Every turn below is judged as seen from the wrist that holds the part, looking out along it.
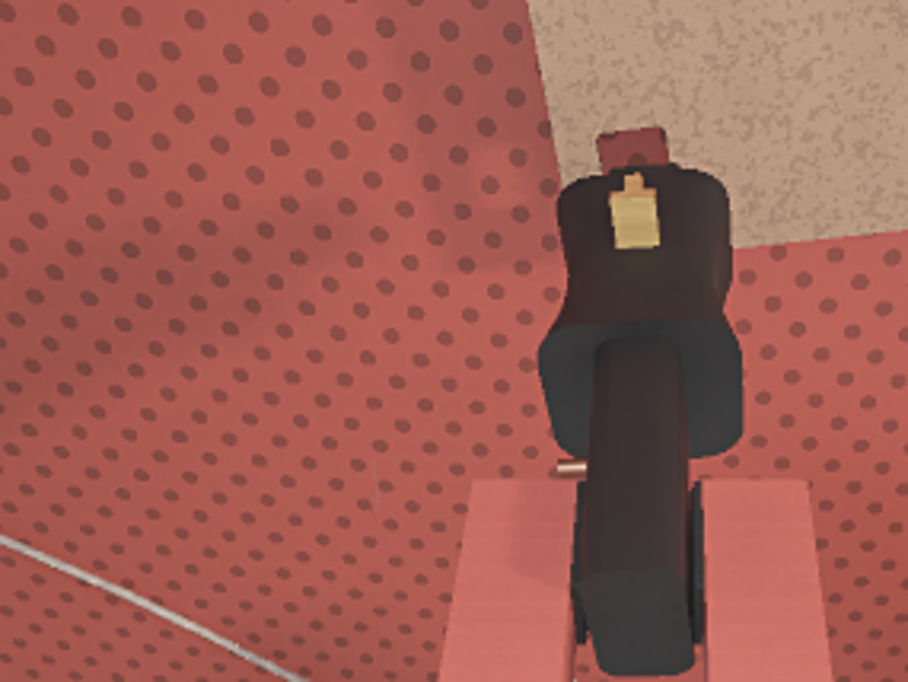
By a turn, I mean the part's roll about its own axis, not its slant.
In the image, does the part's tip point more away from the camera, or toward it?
away
